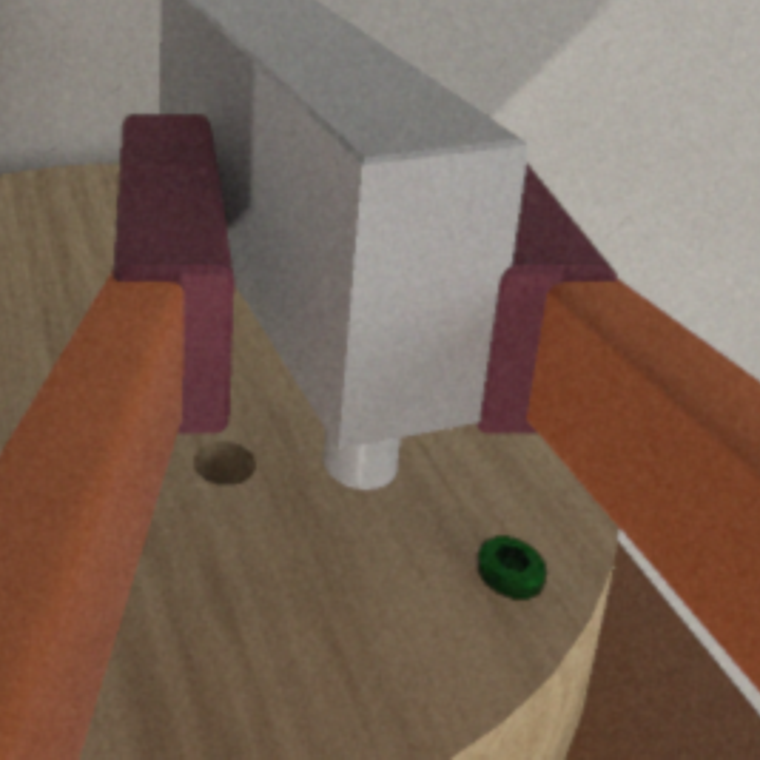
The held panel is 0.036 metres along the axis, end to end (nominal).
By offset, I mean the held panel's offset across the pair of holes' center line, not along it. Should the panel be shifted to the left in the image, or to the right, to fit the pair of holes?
It should be shifted to the left.
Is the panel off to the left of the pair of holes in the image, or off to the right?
It's off to the right.
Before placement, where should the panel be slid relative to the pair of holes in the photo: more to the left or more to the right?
It should be slid more to the left.
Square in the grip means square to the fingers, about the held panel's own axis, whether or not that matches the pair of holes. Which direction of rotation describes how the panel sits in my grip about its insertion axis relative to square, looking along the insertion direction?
Counterclockwise
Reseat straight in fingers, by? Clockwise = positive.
+15°
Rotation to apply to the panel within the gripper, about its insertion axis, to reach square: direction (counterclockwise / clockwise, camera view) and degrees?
clockwise, 15°
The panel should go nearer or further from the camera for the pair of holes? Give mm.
Further, 14.1 mm.
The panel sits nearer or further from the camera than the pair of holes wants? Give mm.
Nearer, 14.1 mm.
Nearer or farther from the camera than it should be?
nearer
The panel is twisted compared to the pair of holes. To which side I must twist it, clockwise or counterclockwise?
Clockwise
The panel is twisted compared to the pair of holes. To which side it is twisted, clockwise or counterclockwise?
Counterclockwise
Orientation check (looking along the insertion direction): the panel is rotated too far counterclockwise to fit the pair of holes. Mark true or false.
True
